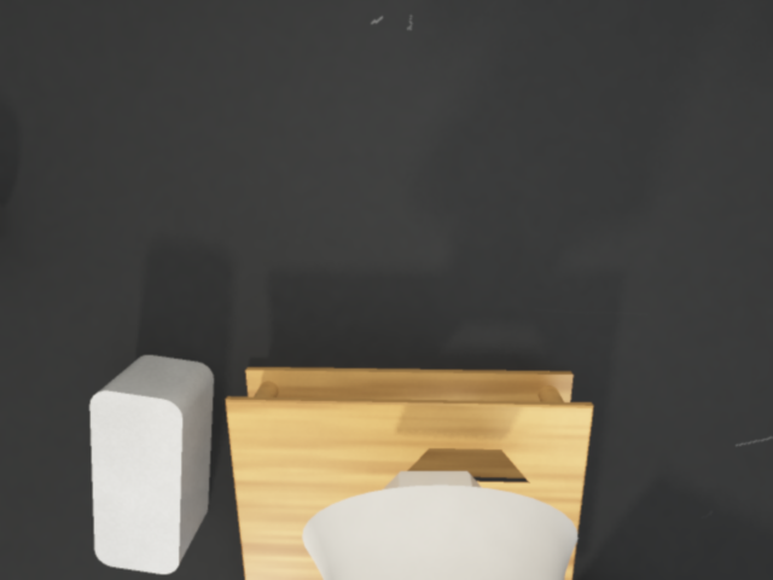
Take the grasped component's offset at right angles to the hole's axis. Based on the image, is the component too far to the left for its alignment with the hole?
Yes
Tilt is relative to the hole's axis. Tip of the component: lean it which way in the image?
Right
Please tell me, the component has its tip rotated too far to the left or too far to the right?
Too far to the left.
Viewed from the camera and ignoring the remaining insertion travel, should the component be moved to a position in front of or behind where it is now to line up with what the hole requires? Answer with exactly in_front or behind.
behind
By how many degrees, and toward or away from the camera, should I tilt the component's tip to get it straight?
2 degrees, away from the camera.
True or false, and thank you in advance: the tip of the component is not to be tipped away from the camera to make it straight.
False
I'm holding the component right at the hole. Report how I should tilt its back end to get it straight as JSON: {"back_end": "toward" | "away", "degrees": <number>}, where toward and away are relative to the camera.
{"back_end": "toward", "degrees": 2}
